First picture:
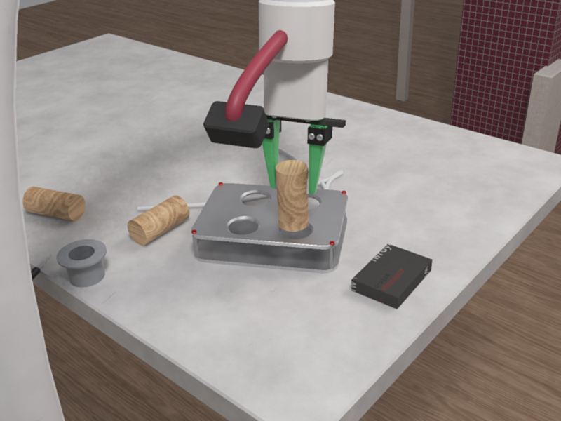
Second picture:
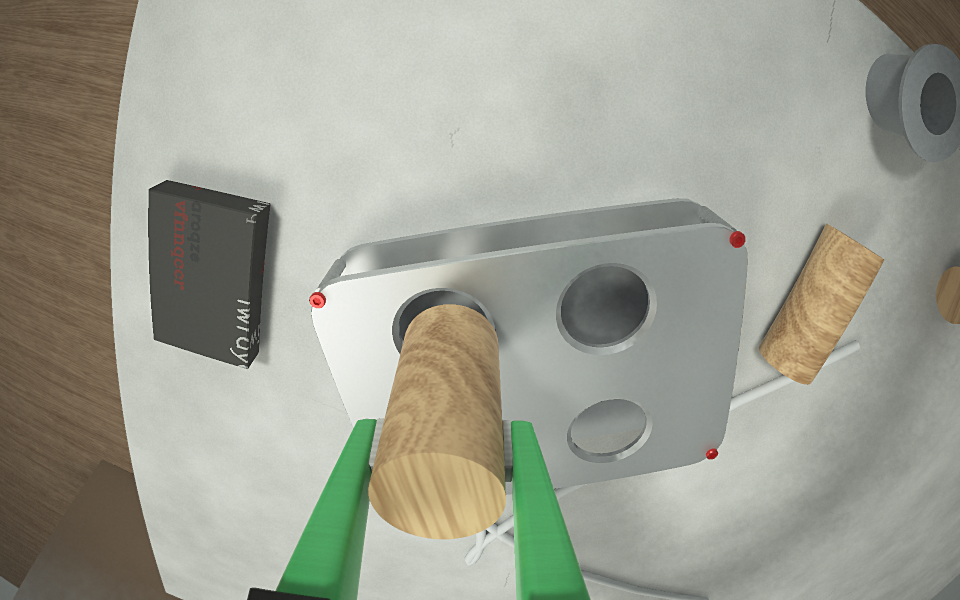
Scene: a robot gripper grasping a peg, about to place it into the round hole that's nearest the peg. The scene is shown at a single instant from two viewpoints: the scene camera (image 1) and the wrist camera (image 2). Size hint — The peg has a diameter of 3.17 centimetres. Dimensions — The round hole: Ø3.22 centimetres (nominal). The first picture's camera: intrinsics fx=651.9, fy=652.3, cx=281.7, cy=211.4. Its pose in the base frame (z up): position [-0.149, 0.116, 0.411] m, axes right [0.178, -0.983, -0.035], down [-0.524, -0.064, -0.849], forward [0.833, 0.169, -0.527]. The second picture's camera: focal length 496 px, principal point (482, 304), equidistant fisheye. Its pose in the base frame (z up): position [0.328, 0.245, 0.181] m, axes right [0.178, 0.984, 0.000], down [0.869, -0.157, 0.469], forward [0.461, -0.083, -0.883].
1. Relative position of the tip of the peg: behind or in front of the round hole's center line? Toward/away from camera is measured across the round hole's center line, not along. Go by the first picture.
Behind

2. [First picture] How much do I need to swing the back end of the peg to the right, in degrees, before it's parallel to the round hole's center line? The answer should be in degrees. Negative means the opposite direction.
0
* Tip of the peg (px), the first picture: (293, 223)
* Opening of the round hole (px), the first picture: (296, 229)
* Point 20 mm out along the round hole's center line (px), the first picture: (295, 213)
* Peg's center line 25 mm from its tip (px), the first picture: (292, 202)
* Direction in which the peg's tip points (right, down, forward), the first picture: [0.04, 0.85, 0.53]
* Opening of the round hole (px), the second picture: (443, 334)
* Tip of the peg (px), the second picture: (451, 346)
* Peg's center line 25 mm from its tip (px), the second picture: (446, 392)
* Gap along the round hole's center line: 7.2 mm
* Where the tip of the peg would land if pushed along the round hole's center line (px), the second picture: (452, 334)
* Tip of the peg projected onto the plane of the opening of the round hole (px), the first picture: (293, 228)

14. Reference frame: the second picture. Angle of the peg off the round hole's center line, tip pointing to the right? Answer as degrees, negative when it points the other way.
0
